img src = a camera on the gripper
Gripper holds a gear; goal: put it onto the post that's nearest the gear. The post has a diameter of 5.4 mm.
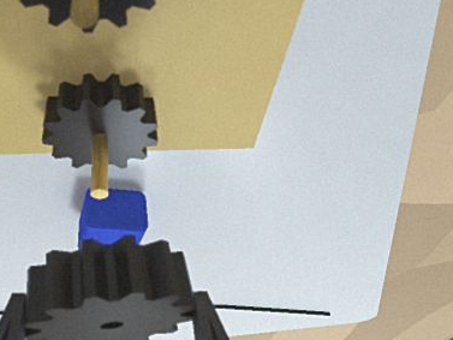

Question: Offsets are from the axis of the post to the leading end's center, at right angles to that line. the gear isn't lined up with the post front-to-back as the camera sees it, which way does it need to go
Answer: back, away from the camera
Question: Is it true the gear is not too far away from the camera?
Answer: Yes
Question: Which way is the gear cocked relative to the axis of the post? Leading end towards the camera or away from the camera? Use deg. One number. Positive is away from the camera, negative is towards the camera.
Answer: 0
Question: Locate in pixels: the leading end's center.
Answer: [106, 271]
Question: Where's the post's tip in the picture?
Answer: [99, 194]
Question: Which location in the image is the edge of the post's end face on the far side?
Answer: [99, 198]
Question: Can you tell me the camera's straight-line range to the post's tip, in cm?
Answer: 13.0 cm
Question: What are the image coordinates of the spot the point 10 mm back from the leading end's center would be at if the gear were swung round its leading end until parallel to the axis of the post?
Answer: [106, 317]
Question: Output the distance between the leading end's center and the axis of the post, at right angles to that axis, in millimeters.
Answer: 4.2
